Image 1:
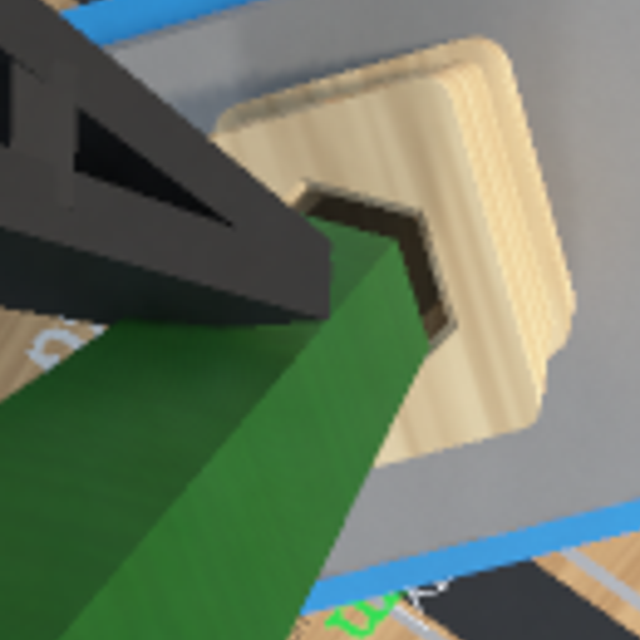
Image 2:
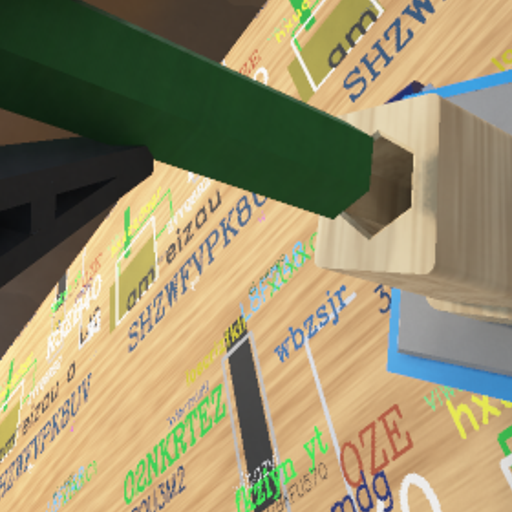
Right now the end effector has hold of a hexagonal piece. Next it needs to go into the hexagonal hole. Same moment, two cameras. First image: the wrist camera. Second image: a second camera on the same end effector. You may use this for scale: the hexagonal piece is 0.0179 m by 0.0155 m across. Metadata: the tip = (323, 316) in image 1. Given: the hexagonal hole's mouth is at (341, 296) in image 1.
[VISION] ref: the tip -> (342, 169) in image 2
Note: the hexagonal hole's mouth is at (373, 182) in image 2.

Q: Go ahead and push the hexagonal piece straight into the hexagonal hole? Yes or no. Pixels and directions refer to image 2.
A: Yes. It's lined up and straight, so slide it straight in.
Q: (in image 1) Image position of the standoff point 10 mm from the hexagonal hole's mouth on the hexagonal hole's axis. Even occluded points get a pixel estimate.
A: (320, 320)
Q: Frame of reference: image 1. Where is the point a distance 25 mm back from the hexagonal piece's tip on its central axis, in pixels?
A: (255, 395)
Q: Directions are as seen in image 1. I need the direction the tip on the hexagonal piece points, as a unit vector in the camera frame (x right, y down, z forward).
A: [0.01, -0.35, 0.94]
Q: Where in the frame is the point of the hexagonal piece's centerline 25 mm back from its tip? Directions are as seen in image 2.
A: (227, 123)
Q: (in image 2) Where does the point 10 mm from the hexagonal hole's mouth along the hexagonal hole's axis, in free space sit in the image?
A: (334, 167)
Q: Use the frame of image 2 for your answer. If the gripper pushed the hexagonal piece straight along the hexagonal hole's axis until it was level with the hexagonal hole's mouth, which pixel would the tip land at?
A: (374, 182)
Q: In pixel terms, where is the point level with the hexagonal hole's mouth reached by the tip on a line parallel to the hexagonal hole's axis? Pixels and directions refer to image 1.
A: (340, 297)
